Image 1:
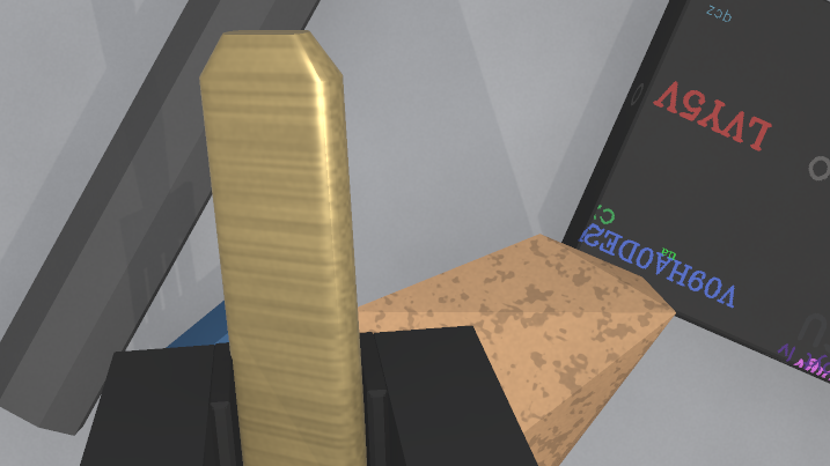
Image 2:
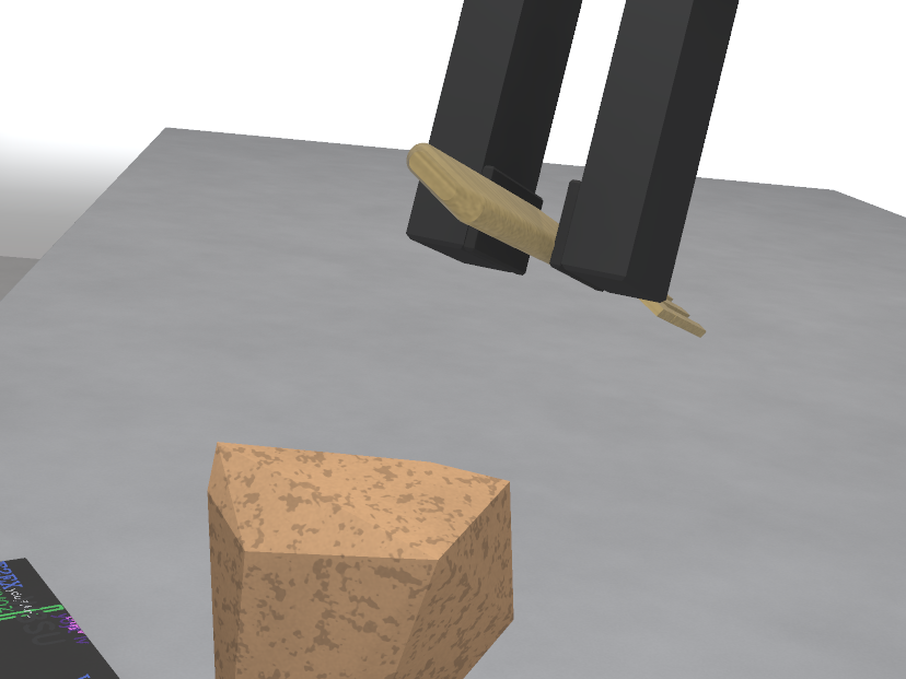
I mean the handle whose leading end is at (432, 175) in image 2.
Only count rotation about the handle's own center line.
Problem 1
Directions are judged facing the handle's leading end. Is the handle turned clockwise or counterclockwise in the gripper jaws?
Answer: clockwise
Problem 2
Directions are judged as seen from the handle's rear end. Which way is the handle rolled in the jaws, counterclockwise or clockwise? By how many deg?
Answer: counterclockwise, 31.3°
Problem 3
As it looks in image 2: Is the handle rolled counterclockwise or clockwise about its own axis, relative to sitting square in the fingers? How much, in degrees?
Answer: clockwise, 31.3°
